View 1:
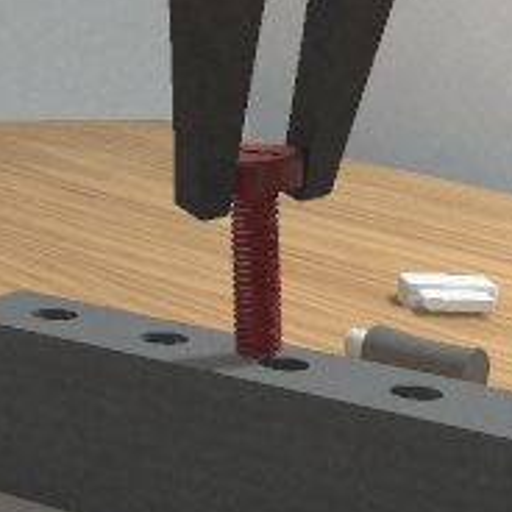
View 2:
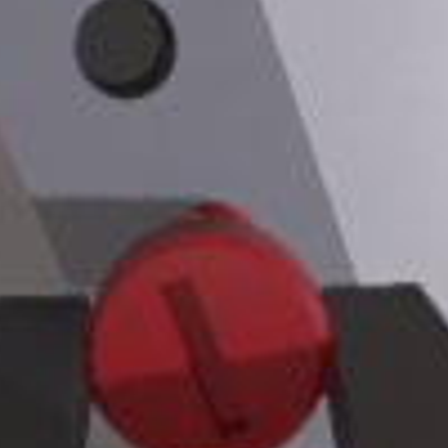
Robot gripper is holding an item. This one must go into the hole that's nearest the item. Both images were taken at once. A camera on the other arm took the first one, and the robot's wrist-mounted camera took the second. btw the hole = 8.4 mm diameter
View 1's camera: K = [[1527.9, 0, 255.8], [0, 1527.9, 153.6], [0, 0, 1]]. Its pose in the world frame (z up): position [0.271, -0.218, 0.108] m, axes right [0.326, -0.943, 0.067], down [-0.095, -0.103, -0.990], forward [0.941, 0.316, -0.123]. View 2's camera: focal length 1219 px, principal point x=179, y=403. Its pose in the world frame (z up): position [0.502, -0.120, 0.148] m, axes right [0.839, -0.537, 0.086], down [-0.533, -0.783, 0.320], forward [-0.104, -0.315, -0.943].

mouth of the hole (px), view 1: x=284, y=364
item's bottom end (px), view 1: x=258, y=350
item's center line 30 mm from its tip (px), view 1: x=253, y=170
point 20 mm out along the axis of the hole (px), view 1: x=293, y=241
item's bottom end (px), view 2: x=213, y=245
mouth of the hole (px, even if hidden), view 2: x=224, y=302
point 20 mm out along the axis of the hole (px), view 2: x=258, y=369
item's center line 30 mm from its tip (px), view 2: x=206, y=345
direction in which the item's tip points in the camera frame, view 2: [0.04, -0.33, 0.94]
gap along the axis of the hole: 1.0 mm
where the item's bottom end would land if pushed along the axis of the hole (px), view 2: x=212, y=243
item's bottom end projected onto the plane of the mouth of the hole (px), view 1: x=258, y=356
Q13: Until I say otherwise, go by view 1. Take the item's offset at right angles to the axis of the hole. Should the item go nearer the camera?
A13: Yes
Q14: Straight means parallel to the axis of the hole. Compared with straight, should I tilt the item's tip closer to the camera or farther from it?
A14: Closer to the camera.
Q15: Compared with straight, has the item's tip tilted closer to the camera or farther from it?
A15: Farther from the camera.
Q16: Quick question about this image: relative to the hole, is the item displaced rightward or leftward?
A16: It's displaced leftward.
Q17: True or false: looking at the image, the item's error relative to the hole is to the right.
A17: False
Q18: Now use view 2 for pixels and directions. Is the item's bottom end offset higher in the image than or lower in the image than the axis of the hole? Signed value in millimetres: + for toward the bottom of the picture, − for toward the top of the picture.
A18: -5.3
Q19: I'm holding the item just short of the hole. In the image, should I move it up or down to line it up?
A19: down
